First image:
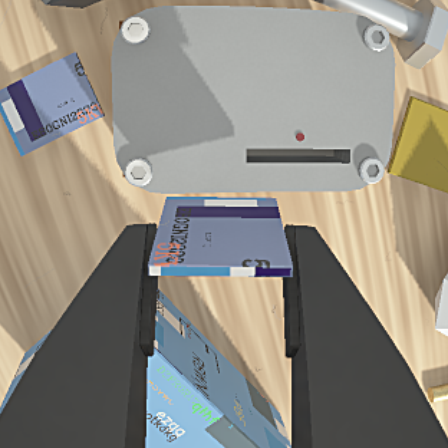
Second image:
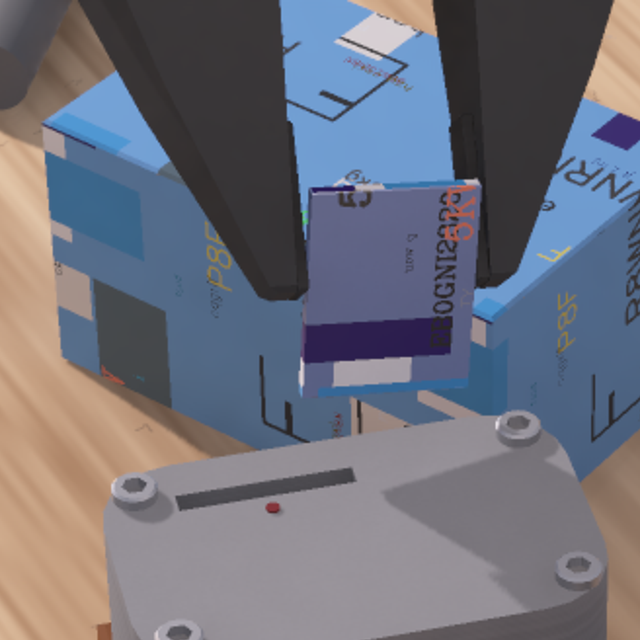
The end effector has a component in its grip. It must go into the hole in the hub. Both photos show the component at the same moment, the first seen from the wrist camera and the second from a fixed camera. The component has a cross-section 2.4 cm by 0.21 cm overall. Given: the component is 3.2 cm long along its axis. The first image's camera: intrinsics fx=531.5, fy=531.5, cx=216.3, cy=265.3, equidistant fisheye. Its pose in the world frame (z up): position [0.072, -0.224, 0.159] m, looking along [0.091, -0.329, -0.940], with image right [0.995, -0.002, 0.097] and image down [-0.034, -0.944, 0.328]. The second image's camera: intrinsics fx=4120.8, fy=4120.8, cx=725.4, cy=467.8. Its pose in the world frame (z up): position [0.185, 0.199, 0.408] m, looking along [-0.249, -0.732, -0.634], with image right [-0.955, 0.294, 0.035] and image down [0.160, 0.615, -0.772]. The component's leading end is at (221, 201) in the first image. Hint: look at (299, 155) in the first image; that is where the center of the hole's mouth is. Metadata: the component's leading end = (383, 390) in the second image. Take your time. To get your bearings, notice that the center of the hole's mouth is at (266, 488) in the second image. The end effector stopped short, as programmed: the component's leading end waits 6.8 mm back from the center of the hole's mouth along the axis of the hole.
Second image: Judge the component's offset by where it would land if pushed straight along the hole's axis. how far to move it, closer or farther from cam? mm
closer, 13 mm

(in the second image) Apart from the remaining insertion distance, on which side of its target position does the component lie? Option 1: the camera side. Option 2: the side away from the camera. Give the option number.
2

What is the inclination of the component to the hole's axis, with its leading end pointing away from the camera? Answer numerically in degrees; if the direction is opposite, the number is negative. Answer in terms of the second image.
-10

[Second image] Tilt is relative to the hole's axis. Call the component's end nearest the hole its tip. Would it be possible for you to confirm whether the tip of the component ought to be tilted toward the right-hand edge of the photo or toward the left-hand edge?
It ought to be tilted toward the right-hand edge.

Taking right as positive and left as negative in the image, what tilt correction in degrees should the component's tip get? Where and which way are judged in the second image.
4°

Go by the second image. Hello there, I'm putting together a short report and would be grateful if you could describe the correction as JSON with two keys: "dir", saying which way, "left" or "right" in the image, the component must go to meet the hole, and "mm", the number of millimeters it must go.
{"dir": "left", "mm": 17}

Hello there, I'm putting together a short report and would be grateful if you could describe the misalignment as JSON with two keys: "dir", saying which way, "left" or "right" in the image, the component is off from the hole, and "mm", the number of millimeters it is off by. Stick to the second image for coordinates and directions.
{"dir": "right", "mm": 17}

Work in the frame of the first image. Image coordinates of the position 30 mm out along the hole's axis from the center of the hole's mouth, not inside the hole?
(340, 177)

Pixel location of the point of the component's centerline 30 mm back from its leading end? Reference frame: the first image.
(220, 265)

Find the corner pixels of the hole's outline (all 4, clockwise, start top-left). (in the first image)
(246, 148), (350, 149), (349, 163), (246, 163)

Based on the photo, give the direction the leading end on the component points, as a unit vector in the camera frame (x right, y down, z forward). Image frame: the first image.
[0.01, -0.47, 0.88]

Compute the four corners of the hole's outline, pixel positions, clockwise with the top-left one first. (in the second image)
(174, 496), (351, 467), (357, 481), (179, 511)

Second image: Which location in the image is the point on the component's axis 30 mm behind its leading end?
(394, 198)

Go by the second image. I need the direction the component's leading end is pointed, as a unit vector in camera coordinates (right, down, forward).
[-0.09, 0.87, 0.48]

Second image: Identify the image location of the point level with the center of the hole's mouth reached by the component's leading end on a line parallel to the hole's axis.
(384, 427)

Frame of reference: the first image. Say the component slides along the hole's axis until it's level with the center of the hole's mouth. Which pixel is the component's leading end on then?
(217, 195)

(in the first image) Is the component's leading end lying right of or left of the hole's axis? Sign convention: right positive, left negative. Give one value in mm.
-19

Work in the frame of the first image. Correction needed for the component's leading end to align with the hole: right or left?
Right
